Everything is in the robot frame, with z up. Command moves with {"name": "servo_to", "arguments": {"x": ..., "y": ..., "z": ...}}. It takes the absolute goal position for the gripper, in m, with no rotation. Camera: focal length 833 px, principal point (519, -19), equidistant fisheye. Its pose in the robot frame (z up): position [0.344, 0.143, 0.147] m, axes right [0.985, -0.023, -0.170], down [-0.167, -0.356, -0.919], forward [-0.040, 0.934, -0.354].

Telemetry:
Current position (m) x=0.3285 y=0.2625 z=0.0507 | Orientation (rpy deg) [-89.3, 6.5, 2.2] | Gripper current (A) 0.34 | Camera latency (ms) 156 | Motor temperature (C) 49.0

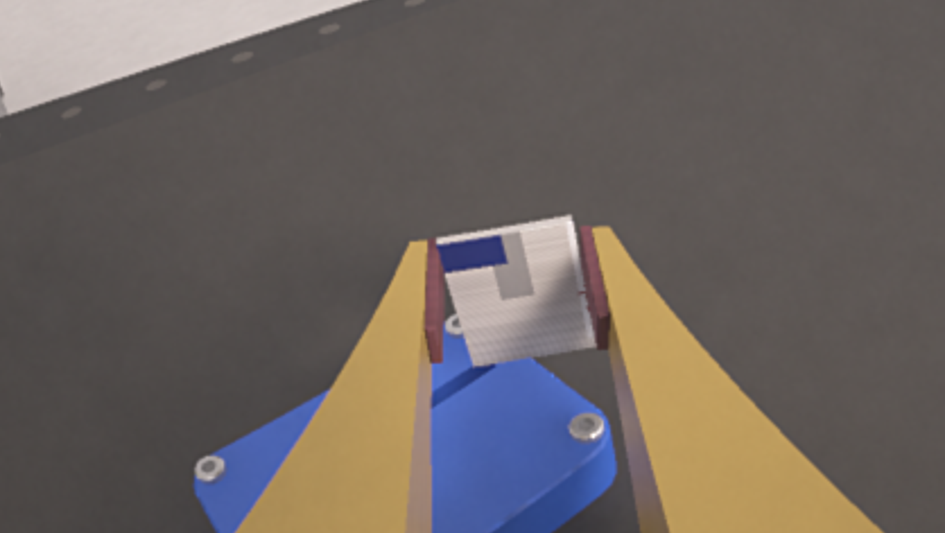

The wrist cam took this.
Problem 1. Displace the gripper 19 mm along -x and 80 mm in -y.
{"name": "servo_to", "arguments": {"x": 0.3095, "y": 0.1825, "z": 0.0507}}
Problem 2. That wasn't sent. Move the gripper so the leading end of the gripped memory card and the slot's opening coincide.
{"name": "servo_to", "arguments": {"x": 0.3074, "y": 0.2658, "z": 0.0385}}
